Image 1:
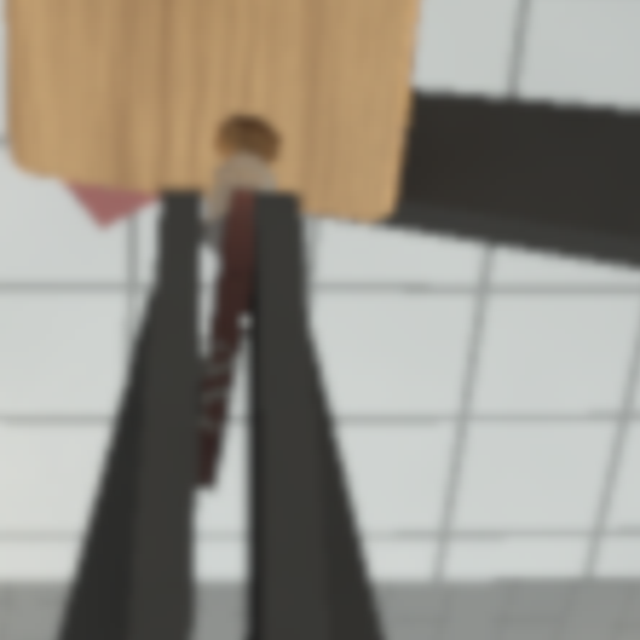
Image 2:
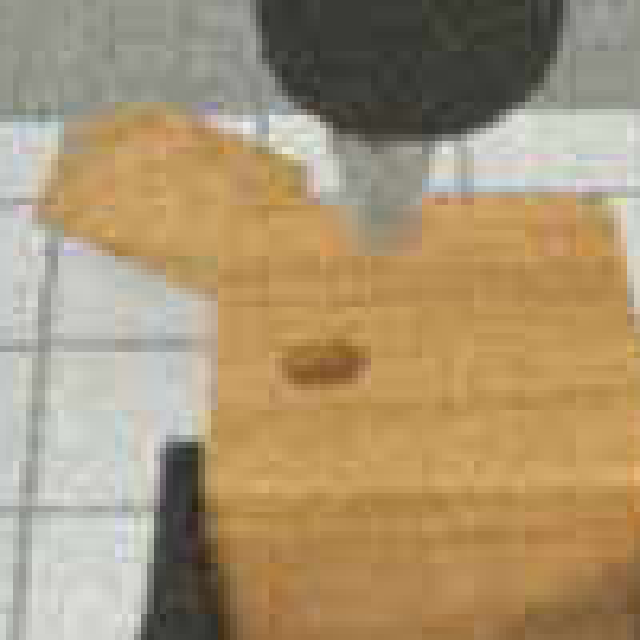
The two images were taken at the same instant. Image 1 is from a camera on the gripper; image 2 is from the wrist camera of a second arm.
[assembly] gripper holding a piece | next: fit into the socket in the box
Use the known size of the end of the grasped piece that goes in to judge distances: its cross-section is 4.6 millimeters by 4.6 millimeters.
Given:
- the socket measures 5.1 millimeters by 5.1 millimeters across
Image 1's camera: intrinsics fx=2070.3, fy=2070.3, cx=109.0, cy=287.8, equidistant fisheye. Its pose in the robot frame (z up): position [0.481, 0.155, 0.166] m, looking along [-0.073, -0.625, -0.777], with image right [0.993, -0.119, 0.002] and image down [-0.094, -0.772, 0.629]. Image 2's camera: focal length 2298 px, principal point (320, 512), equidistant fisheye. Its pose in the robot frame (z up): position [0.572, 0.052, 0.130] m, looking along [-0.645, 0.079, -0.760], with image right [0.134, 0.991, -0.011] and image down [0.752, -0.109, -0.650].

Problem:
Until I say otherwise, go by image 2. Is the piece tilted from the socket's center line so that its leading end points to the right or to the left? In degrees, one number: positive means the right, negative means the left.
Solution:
0

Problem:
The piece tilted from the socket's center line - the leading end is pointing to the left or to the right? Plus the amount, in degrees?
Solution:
0 degrees

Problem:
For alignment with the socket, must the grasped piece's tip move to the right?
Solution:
no

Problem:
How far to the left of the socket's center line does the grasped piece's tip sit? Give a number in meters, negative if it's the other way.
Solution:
-0.0037

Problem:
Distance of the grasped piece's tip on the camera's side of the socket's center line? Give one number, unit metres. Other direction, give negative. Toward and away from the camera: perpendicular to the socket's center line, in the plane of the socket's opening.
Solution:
0.0010

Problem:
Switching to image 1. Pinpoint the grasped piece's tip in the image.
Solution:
(245, 169)

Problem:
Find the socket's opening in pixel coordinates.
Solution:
(247, 142)

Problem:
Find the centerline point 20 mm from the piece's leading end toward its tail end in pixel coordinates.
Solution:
(222, 353)

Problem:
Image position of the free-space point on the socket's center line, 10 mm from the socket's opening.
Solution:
(226, 222)

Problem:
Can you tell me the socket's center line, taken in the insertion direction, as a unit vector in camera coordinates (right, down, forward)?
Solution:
[0.20, -0.63, 0.75]

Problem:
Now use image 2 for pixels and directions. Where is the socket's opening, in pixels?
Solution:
(322, 362)

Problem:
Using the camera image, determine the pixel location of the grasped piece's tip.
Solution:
(385, 244)

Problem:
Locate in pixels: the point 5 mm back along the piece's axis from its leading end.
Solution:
(384, 168)

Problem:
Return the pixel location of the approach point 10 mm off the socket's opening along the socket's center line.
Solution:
(315, 211)

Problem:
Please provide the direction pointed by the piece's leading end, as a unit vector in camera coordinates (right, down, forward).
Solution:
[0.03, 0.74, 0.67]

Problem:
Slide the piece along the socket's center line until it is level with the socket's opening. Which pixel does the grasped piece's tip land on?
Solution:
(388, 369)

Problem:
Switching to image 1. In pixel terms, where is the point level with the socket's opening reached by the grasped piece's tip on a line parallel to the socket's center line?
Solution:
(262, 104)

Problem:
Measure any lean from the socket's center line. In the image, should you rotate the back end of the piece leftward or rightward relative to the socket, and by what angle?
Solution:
Leftward, 4°

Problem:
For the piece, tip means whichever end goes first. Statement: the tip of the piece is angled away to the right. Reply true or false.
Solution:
false
